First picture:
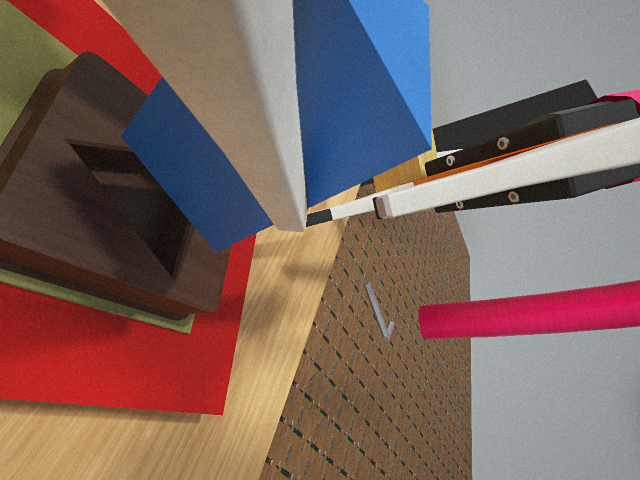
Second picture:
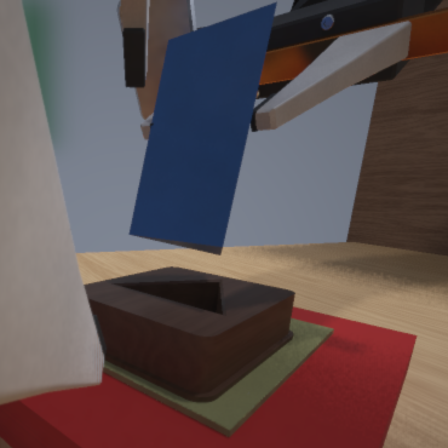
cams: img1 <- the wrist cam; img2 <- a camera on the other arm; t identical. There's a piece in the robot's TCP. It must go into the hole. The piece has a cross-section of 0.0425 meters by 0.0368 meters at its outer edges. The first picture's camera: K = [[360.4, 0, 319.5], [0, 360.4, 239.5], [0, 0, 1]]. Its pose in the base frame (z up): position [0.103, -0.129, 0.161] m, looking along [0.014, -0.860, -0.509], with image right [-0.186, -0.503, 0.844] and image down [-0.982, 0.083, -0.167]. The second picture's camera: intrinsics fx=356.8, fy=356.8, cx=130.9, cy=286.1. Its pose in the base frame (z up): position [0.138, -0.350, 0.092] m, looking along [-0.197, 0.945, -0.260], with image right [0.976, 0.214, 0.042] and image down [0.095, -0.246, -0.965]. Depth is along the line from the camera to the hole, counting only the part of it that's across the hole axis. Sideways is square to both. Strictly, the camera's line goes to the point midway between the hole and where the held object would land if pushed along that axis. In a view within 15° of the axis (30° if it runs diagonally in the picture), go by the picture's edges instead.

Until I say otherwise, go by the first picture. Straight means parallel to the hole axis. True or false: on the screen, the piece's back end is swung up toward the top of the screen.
True

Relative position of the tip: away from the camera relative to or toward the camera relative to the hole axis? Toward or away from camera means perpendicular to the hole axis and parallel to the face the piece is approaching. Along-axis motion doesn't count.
away

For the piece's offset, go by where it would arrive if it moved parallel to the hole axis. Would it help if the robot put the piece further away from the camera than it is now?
No

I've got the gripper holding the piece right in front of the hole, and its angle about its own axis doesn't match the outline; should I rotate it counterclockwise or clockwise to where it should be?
Rotate it 3° counterclockwise.

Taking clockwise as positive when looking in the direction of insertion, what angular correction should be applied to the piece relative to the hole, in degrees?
-3°

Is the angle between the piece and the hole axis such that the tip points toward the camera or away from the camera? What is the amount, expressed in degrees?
away, 10°

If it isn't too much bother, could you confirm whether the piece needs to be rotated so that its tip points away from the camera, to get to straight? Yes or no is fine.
No

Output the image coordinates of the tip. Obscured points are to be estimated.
(199, 179)

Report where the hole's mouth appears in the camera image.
(158, 194)

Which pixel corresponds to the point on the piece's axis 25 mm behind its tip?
(240, 145)

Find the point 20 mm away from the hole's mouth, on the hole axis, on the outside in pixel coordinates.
(197, 179)

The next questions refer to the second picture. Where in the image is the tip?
(189, 246)

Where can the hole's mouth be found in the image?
(184, 290)

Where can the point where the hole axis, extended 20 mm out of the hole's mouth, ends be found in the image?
(188, 241)

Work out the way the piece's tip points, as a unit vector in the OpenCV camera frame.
[-0.20, 0.98, 0.07]

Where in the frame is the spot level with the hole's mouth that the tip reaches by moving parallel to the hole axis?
(185, 292)

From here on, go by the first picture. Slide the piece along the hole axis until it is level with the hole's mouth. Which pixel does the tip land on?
(163, 192)

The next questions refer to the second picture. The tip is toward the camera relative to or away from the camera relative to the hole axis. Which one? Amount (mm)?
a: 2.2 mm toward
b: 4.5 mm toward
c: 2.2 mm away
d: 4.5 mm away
a

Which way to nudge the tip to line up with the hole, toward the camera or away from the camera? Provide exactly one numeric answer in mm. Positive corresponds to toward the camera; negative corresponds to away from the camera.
-2.2
